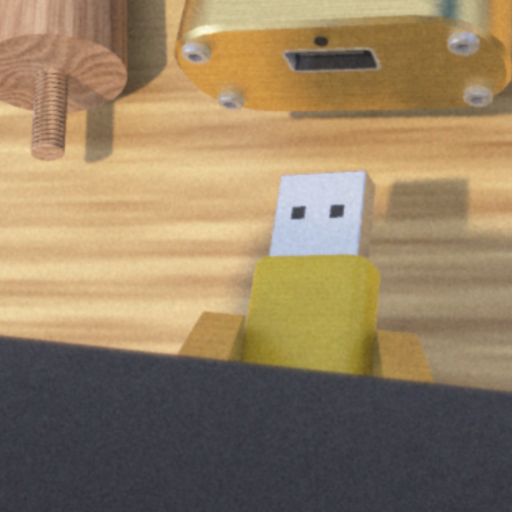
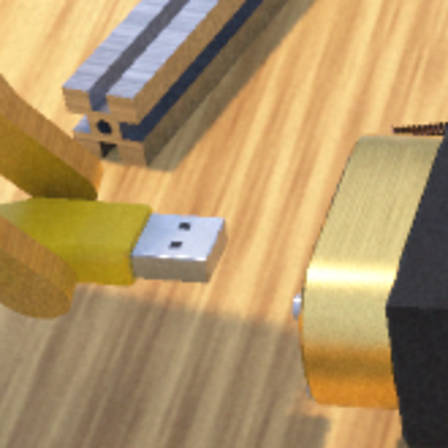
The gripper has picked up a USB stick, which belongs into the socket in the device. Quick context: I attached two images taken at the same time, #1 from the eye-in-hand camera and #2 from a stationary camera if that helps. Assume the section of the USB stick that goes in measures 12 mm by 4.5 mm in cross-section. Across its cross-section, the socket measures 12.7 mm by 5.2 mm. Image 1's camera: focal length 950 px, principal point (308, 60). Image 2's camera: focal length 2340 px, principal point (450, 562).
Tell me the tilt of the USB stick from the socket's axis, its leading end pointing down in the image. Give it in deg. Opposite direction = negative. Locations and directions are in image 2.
+1

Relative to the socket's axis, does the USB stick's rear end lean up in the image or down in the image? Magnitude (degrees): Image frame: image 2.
Up, 1 degree

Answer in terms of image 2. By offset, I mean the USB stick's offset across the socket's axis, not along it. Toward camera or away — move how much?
1.6 mm away from the camera.

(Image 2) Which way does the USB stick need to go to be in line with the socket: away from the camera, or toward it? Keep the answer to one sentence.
It needs to go away from the camera.

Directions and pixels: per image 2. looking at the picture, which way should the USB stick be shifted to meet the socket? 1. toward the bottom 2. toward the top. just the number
2

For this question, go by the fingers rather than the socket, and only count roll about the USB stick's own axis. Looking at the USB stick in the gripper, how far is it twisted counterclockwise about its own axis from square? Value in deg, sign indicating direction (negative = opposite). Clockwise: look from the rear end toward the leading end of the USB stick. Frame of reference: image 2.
+22

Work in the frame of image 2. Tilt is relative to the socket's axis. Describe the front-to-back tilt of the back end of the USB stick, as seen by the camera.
Leaning toward the camera

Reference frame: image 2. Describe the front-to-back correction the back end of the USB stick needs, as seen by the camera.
Leaning away from the camera
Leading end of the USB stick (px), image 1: (328, 179)
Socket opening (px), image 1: (331, 60)
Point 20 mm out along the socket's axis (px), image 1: (313, 189)
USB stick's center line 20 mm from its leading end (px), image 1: (310, 328)
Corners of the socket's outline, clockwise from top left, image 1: (284, 52), (370, 49), (378, 68), (294, 70)
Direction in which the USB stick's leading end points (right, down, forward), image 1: [0.12, -0.84, 0.54]
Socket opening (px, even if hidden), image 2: (337, 249)
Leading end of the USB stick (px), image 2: (217, 250)
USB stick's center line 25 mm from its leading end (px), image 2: (61, 239)
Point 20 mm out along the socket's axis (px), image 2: (212, 243)
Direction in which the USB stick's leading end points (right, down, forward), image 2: [0.98, 0.09, -0.15]
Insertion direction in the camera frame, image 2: [0.98, 0.07, -0.20]
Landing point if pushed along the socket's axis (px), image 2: (334, 256)
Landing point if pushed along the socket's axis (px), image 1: (344, 59)

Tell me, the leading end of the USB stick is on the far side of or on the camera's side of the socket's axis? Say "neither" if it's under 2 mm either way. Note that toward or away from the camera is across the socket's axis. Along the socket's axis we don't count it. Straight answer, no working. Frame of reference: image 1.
neither

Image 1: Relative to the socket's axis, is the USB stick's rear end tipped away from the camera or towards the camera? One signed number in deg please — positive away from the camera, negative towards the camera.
-3

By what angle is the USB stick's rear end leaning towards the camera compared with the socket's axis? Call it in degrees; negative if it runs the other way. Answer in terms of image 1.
+3
